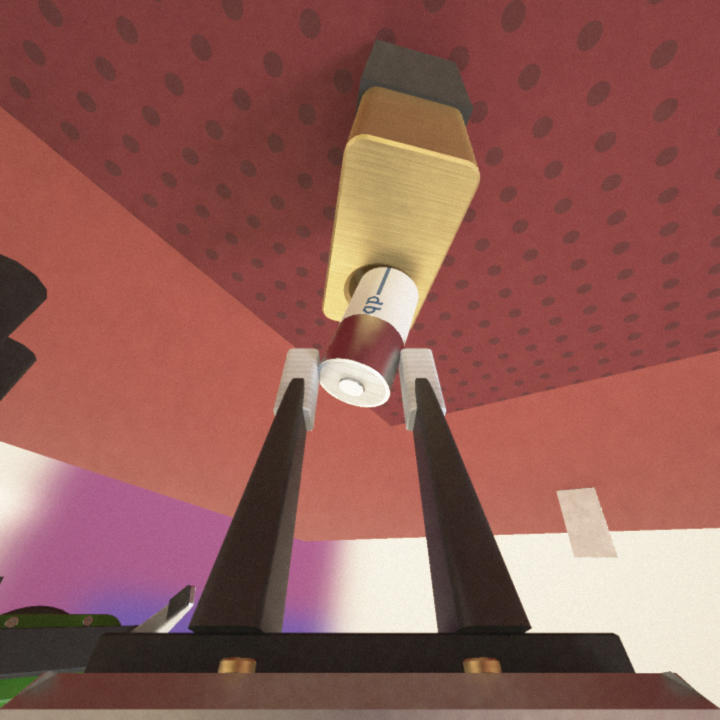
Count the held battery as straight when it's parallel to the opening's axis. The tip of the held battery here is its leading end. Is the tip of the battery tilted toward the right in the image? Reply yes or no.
yes

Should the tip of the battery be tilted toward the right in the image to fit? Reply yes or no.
no

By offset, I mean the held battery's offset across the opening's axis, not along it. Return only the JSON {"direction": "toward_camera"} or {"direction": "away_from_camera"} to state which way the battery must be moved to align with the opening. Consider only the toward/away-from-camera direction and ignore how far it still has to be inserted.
{"direction": "away_from_camera"}

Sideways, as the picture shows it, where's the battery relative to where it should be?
Too far right

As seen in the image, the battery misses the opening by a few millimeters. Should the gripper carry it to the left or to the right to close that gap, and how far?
To the left, 4.0 mm

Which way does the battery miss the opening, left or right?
right
